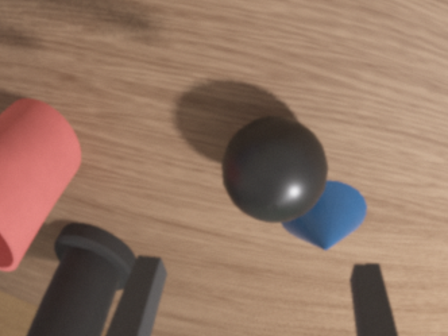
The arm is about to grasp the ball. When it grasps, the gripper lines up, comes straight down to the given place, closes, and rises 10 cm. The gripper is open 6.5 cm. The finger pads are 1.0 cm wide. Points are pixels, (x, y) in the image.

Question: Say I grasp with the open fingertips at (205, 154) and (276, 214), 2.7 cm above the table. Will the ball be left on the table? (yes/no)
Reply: yes
